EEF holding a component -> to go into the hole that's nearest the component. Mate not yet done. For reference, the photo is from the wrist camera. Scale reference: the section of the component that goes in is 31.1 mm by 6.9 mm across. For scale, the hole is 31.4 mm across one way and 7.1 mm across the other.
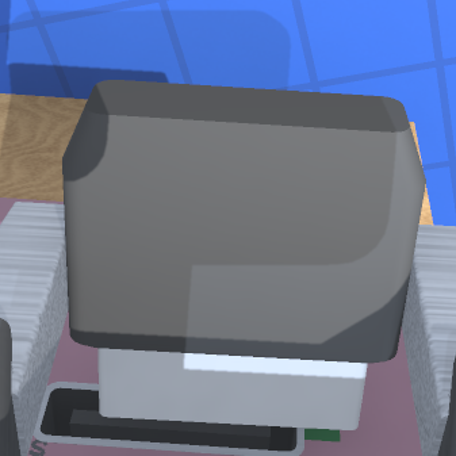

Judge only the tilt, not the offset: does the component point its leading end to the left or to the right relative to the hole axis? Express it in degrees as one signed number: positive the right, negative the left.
-1
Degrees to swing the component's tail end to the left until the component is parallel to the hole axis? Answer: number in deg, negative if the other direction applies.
1
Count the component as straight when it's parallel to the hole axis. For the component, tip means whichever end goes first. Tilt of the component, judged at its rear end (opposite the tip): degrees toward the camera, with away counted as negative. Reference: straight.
-8°
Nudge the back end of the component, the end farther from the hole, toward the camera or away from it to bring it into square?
Toward the camera
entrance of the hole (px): (171, 419)
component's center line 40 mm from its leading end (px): (248, 109)
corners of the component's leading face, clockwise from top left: (107, 377), (353, 391), (358, 432), (98, 418)
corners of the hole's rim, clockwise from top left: (51, 387), (296, 404), (296, 452), (38, 434)
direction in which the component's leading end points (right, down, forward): [-0.06, 0.89, 0.45]
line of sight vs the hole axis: 37 degrees
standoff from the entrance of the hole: 3.1 mm
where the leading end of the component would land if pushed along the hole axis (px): (229, 420)
